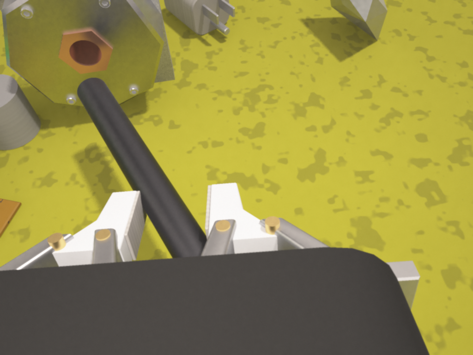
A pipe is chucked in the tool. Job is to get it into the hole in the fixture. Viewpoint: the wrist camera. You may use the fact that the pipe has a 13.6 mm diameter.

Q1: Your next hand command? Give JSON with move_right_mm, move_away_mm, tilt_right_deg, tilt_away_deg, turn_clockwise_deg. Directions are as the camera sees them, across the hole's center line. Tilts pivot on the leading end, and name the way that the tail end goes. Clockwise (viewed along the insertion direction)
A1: {"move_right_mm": -3.7, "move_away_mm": -4.4, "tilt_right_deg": -21, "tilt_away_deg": 8, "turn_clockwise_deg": 0}
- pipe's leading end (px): (92, 90)
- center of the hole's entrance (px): (85, 53)
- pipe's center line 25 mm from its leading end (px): (112, 123)
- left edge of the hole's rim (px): (69, 50)
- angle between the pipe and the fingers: 35 degrees
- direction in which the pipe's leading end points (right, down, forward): [-0.54, -0.68, 0.51]
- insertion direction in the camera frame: [-0.18, -0.79, 0.59]
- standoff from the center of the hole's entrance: 20.8 mm
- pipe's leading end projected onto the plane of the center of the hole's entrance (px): (93, 62)
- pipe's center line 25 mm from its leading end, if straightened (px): (90, 129)
